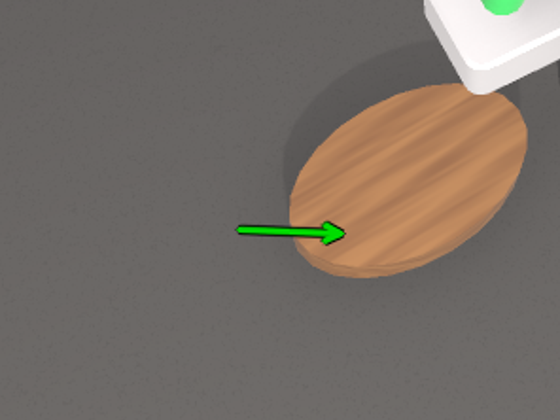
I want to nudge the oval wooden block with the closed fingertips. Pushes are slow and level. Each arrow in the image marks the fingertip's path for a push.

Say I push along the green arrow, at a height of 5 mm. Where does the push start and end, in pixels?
From (240, 229) to (340, 233)

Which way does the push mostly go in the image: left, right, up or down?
right

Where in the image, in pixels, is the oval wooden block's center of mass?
(408, 179)

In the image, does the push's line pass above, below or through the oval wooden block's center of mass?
Below it

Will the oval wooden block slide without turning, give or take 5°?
No
